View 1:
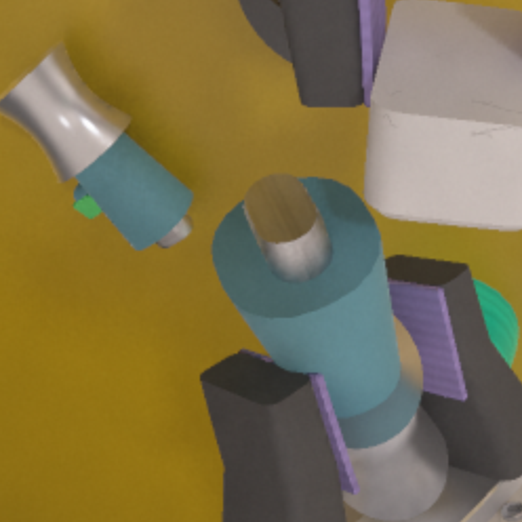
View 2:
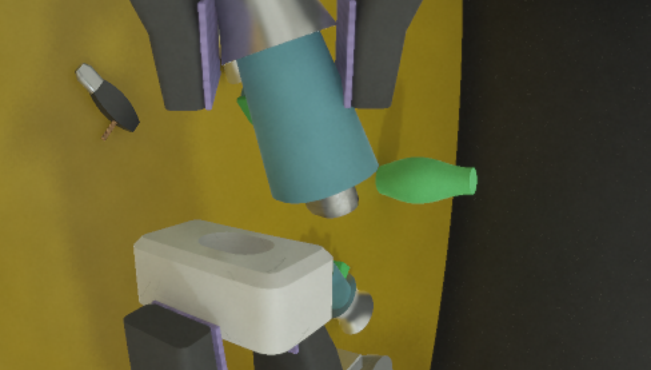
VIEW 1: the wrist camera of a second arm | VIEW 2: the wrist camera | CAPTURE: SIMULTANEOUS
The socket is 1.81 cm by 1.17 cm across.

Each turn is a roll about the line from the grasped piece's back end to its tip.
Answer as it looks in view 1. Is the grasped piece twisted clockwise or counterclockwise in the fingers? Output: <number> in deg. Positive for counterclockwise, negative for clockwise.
-26
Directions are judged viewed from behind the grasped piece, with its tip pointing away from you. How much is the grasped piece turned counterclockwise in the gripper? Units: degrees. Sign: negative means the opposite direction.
26
